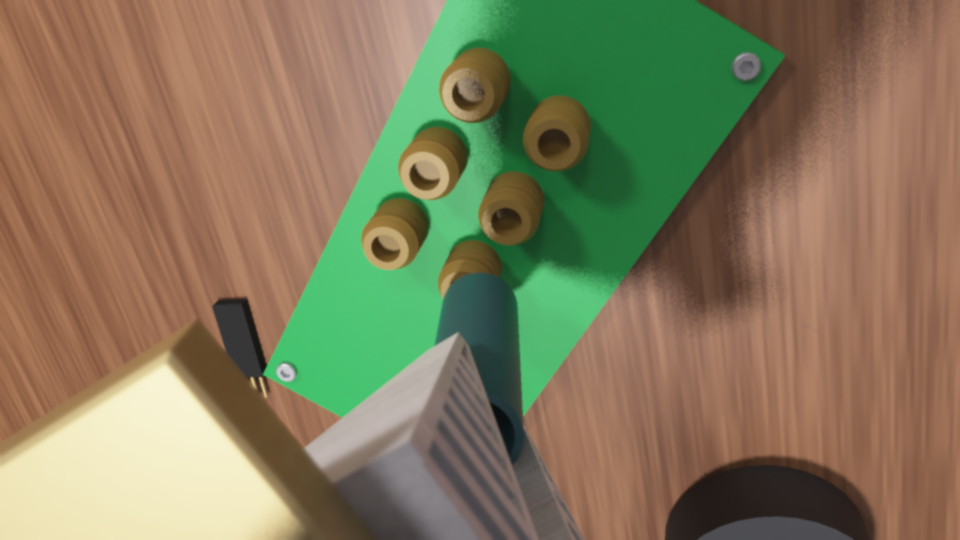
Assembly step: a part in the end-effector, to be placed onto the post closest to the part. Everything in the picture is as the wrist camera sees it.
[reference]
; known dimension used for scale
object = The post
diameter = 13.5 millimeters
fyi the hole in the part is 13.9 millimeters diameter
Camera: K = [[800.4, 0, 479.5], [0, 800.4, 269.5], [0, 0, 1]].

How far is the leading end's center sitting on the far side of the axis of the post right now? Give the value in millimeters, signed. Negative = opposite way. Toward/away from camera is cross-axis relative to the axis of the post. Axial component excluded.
0.1

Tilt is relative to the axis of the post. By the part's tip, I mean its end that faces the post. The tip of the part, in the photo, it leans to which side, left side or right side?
left

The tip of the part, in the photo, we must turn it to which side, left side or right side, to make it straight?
right

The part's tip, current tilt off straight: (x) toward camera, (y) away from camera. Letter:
y

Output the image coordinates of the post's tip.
[463, 292]

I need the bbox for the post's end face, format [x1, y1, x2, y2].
[440, 271, 486, 312]

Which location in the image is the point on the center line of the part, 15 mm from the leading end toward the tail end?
[478, 335]

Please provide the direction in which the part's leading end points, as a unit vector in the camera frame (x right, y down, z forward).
[0.03, -0.34, 0.94]
